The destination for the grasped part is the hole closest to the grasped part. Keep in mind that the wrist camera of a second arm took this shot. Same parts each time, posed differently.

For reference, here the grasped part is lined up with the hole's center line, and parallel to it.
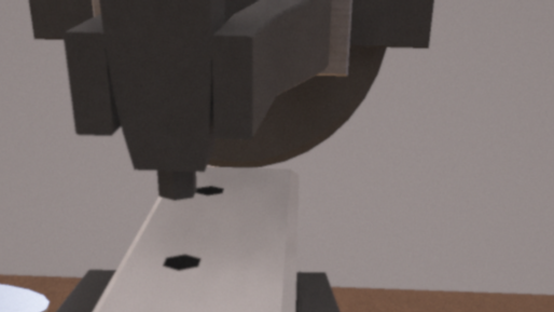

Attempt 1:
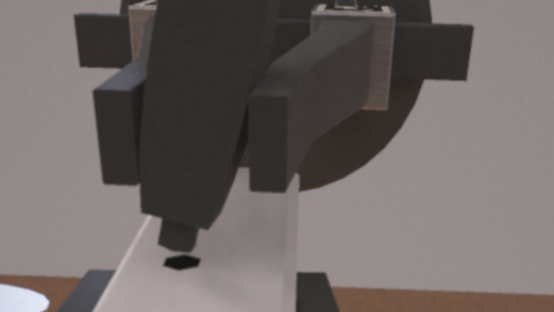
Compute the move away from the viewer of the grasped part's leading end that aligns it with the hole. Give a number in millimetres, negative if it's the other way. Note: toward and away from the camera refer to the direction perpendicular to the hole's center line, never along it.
2.2
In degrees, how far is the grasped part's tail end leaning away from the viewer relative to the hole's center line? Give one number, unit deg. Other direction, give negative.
5
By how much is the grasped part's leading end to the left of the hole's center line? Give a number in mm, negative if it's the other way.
0.7
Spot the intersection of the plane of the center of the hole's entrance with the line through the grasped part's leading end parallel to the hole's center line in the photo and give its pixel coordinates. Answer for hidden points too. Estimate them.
(177, 268)

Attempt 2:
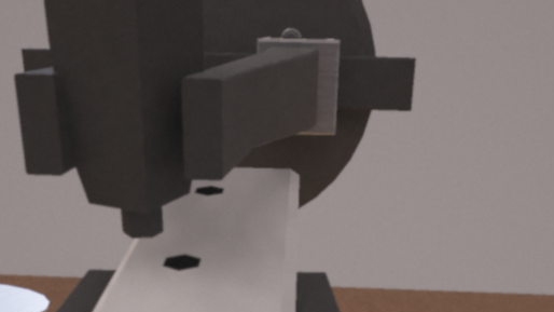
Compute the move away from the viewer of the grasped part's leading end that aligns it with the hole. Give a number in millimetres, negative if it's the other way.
1.4
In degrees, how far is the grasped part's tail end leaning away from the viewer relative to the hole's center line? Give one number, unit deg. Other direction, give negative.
3
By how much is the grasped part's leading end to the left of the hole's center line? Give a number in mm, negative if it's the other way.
5.2
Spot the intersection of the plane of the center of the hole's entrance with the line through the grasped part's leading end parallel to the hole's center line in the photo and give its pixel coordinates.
(146, 268)

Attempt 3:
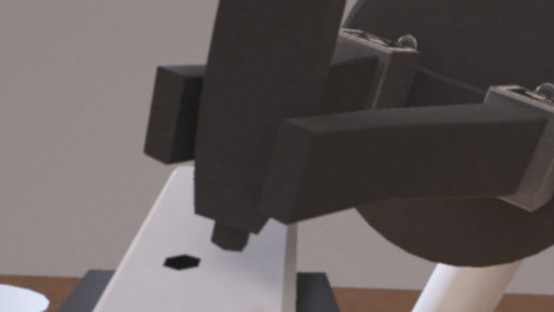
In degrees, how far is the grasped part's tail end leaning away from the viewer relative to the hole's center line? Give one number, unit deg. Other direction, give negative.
-2
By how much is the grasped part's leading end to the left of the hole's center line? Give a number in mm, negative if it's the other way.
-6.9
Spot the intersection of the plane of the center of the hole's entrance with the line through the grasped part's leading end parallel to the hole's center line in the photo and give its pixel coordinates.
(229, 262)

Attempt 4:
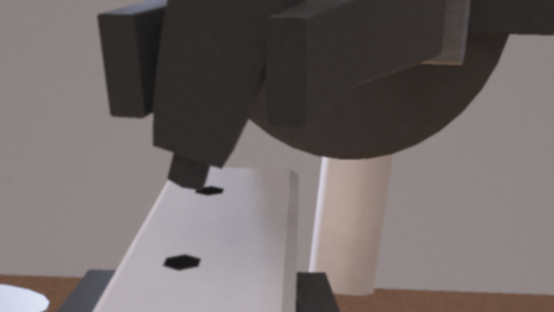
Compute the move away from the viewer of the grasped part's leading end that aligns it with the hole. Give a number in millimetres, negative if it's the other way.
1.4
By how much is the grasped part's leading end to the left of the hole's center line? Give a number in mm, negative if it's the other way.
-1.2
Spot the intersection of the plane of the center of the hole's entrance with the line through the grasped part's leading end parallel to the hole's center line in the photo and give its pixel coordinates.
(190, 265)

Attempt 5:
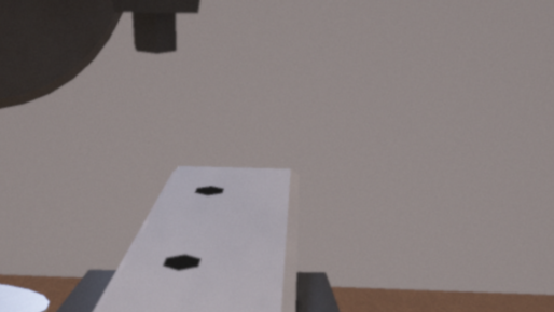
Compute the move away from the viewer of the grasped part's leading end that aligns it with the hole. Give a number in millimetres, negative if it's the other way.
3.6
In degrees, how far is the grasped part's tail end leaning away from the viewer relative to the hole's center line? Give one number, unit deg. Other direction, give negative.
-4
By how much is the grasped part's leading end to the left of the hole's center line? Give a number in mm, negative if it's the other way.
1.7
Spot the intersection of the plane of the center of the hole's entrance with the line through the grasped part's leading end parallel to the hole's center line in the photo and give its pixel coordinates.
(170, 273)

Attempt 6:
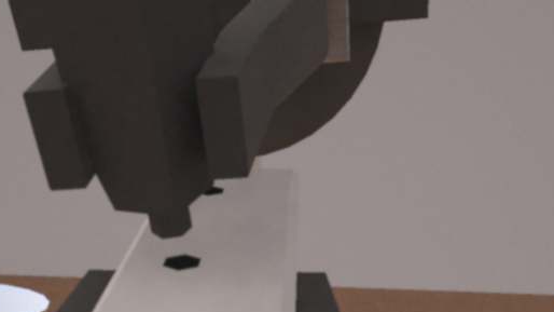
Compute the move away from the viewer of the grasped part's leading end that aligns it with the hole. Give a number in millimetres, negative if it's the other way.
3.9
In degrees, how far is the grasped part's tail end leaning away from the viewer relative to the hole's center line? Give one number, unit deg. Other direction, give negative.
-4
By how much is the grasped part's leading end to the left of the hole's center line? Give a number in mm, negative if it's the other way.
1.1
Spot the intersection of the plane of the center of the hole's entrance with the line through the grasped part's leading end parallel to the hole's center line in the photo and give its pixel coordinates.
(174, 274)
